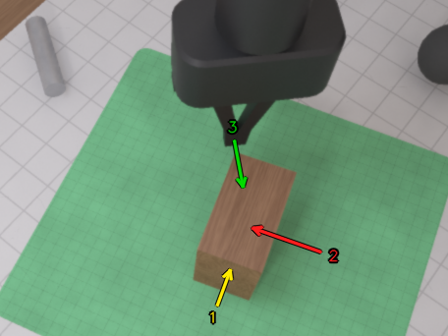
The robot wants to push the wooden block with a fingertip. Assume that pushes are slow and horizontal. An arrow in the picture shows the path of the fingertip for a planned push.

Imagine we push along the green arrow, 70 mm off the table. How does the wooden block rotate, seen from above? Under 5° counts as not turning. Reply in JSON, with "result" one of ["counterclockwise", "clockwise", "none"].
{"result": "none"}
